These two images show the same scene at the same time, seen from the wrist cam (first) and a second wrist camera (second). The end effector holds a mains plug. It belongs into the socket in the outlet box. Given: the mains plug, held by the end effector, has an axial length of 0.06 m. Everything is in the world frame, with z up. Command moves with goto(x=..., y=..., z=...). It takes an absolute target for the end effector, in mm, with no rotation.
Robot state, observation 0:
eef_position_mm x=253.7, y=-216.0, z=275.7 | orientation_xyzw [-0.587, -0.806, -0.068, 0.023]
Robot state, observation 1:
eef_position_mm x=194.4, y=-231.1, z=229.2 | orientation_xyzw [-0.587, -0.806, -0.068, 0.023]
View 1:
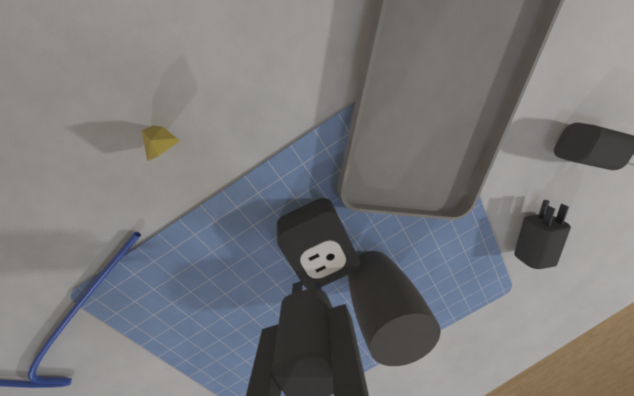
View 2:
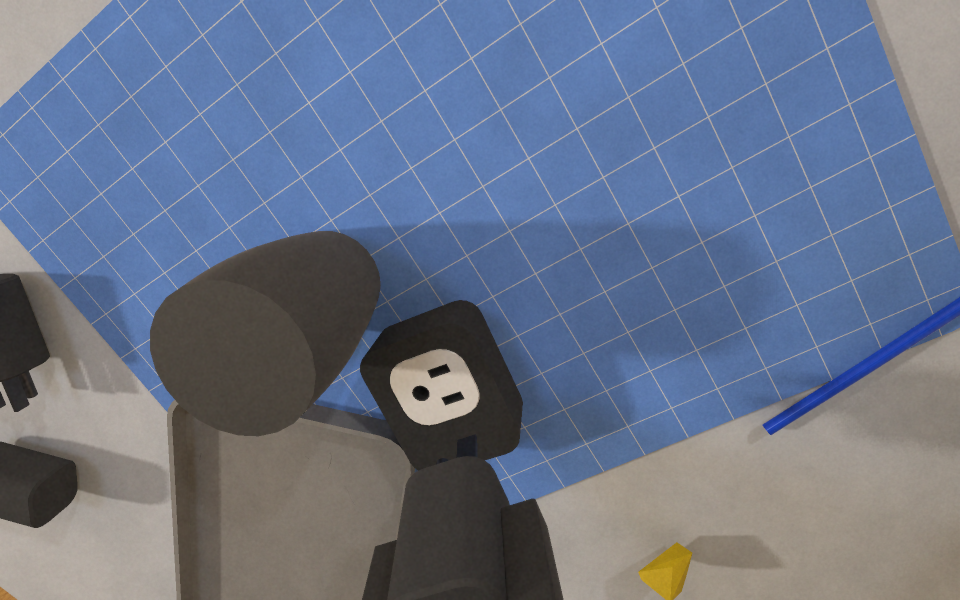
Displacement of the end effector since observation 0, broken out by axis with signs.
x=-59.3, y=-15.1, z=-46.5

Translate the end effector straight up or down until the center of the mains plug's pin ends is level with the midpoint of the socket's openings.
goto(x=194.4, y=-231.1, z=195.9)

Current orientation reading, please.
[-0.587, -0.806, -0.068, 0.023]
